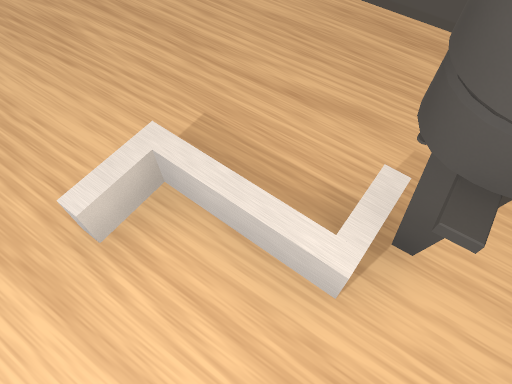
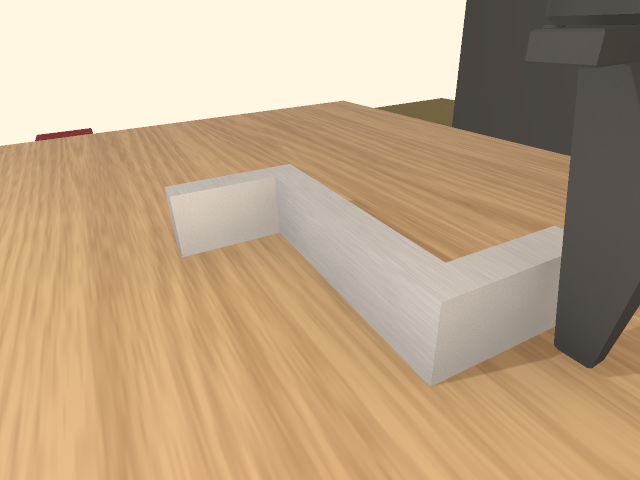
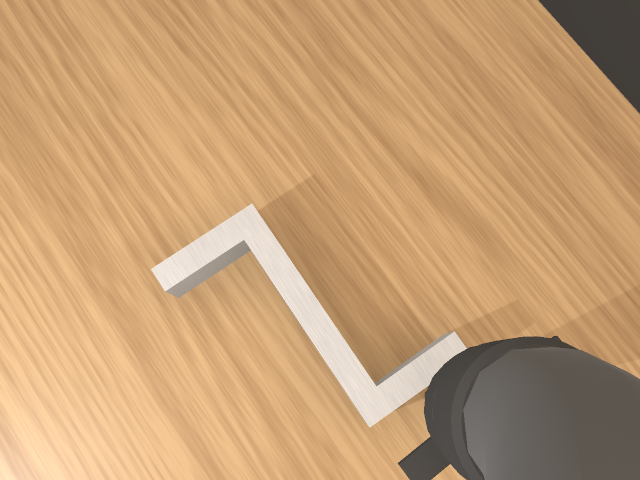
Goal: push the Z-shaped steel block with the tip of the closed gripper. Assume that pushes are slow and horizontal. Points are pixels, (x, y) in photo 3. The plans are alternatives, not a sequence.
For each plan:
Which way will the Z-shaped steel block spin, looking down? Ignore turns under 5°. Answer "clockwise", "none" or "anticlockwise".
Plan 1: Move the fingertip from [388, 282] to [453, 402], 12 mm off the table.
clockwise
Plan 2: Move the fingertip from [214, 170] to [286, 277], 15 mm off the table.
none
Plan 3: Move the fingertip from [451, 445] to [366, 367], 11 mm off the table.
none
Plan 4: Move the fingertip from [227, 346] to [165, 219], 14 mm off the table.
clockwise
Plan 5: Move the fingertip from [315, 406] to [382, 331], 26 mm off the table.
anticlockwise
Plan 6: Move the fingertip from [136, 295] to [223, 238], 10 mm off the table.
clockwise
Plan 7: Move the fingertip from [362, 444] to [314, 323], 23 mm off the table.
anticlockwise
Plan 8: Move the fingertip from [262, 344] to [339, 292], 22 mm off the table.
none
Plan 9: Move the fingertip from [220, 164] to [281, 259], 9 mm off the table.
none
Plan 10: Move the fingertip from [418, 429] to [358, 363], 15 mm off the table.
none
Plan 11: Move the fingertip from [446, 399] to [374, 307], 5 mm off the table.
anticlockwise
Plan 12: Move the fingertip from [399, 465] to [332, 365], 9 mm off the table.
none
